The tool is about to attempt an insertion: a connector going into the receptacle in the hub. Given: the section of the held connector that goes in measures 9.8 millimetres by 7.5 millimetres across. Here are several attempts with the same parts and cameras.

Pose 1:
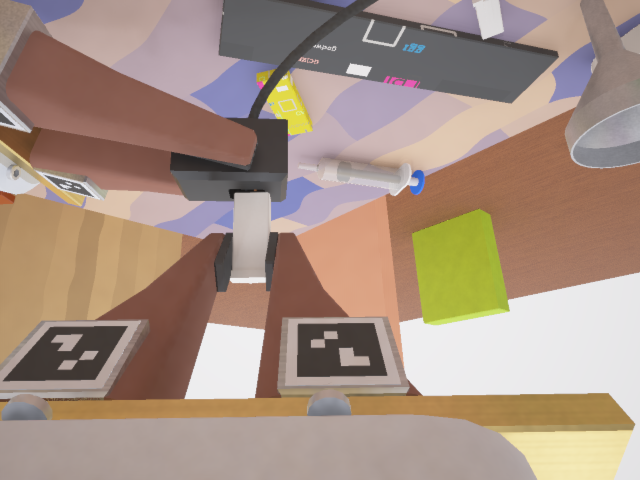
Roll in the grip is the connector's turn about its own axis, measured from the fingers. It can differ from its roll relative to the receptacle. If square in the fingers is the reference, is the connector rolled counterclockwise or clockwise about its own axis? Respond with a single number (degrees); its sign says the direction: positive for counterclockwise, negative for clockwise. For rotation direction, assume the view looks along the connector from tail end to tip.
0

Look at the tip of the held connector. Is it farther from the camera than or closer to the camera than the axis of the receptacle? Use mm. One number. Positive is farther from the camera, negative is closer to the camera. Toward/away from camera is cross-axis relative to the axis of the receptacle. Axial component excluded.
-0.9

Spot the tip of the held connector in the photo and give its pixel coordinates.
(253, 196)

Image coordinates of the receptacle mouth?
(247, 194)

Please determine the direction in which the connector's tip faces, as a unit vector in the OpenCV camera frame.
[-0.01, -0.96, 0.26]

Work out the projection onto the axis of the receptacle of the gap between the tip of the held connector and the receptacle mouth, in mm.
0.9 mm

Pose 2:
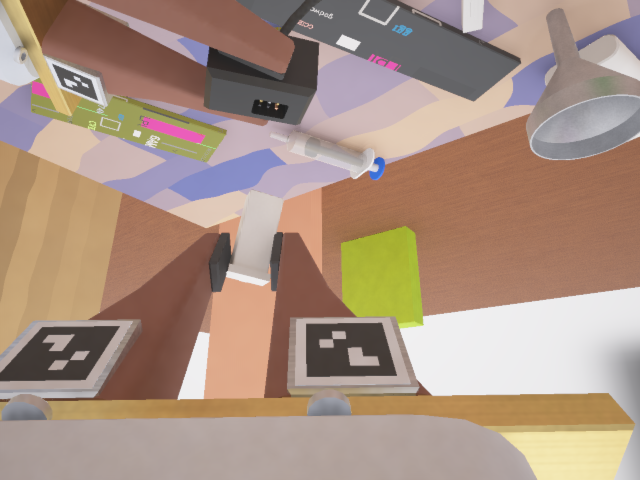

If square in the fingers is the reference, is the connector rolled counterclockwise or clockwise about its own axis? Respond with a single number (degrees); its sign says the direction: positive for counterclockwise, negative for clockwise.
-19

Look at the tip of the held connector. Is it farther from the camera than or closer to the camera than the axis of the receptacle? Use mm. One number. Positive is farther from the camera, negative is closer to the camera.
1.9

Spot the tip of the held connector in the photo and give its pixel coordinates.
(264, 198)

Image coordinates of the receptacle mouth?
(269, 109)

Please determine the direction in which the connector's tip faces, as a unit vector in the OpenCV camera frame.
[0.18, -0.93, 0.32]

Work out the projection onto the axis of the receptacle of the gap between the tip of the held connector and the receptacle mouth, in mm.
27.5 mm

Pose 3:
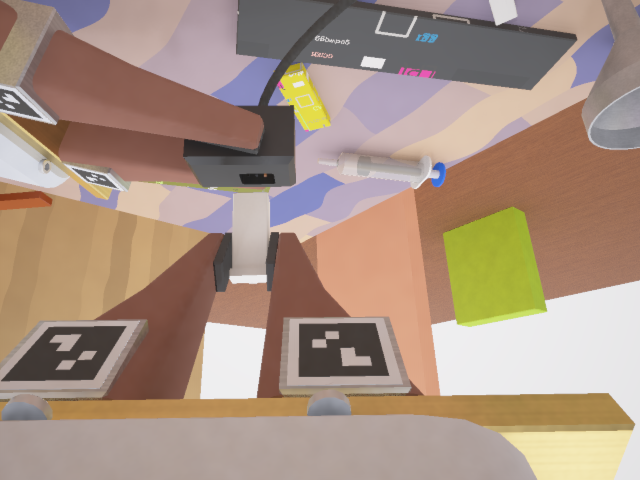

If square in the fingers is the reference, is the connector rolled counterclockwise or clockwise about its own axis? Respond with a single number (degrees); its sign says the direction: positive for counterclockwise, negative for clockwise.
0

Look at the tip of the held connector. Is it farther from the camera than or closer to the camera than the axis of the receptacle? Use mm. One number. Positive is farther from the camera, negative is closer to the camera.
-3.8

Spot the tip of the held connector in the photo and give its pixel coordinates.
(251, 197)

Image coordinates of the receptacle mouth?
(257, 179)

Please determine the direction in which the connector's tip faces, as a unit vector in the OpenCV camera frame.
[-0.04, -0.94, 0.33]

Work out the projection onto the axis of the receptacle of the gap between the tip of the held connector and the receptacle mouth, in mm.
7.3 mm

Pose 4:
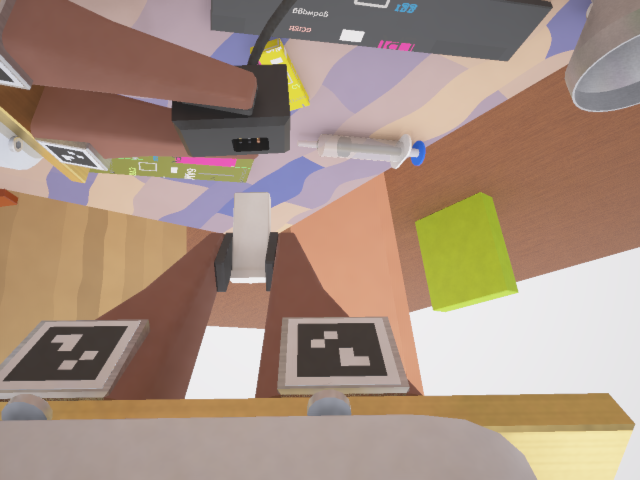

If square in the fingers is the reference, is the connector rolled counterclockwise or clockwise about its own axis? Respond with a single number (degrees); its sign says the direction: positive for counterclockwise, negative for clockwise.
0

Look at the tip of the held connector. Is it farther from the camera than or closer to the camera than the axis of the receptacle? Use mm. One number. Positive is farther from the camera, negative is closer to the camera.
3.8

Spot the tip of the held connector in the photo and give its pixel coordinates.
(253, 196)

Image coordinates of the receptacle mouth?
(250, 144)

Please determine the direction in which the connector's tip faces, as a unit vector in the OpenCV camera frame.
[-0.01, -0.96, 0.26]

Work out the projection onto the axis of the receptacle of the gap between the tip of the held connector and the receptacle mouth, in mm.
14.2 mm

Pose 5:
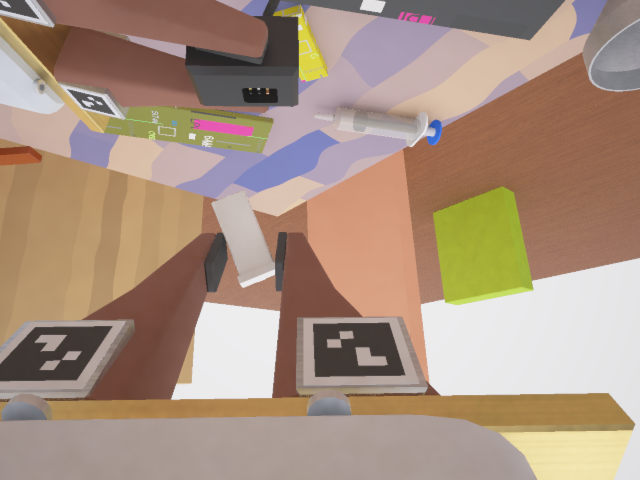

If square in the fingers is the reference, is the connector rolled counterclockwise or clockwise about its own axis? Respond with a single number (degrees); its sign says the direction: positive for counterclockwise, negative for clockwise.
-2

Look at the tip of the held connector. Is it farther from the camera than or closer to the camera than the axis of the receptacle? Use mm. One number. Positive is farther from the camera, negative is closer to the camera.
3.1

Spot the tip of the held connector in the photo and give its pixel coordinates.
(229, 199)

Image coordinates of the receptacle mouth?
(260, 95)

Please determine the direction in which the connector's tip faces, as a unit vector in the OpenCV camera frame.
[-0.39, -0.90, 0.21]

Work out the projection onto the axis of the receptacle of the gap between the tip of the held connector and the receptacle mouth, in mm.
31.4 mm

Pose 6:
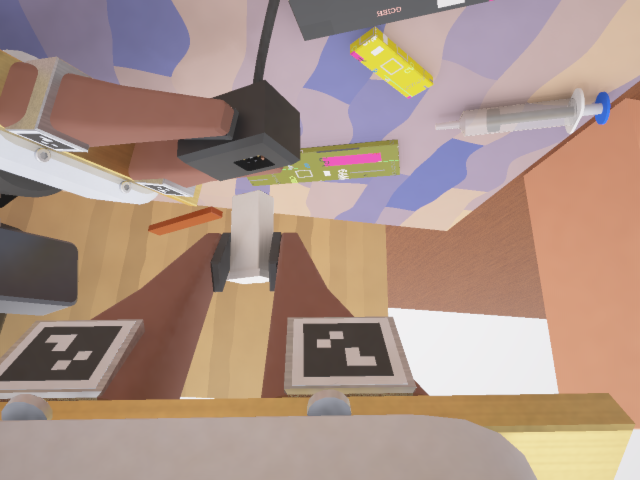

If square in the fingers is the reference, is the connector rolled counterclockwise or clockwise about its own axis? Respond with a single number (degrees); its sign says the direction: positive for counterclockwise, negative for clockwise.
30

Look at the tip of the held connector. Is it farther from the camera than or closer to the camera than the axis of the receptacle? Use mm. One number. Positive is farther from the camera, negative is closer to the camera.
-2.1

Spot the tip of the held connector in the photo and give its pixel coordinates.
(253, 196)

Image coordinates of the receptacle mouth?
(254, 163)

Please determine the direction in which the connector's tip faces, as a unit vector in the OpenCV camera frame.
[-0.01, -0.96, 0.26]

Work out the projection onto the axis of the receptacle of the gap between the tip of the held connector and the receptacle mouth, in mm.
11.1 mm

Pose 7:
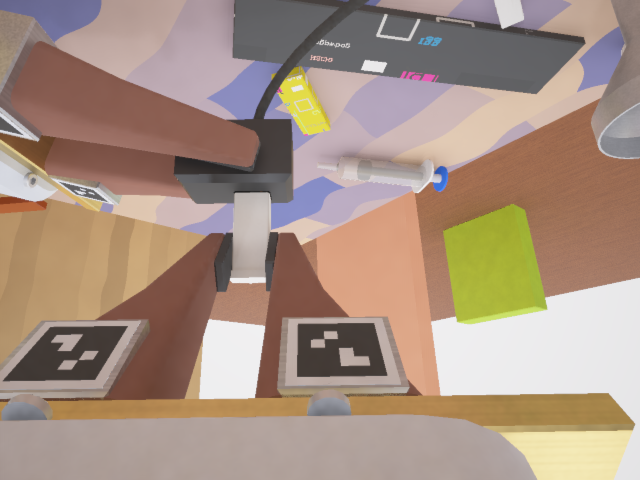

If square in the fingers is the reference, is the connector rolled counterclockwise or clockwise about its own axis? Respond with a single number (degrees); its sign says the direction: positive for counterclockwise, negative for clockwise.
0

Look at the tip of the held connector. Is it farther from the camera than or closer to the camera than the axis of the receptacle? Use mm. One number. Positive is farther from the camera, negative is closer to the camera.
0.0

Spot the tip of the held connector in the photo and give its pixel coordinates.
(253, 196)

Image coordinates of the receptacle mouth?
(253, 196)

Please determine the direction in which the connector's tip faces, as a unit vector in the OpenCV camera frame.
[-0.01, -0.96, 0.26]

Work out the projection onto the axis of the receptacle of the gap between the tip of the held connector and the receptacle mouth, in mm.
0.2 mm

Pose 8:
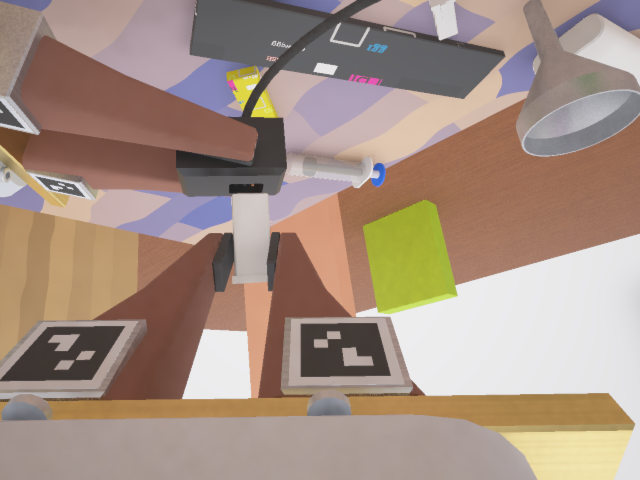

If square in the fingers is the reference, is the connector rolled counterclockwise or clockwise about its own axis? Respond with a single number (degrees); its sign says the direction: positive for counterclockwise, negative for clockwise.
-11

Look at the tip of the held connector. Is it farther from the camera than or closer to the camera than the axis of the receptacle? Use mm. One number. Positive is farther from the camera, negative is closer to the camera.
-10.8

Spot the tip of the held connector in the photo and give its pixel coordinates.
(249, 195)

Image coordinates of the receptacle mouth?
(246, 188)

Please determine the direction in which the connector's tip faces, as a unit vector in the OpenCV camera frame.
[-0.05, -1.00, 0.07]

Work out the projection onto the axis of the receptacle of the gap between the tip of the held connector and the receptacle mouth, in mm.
6.3 mm
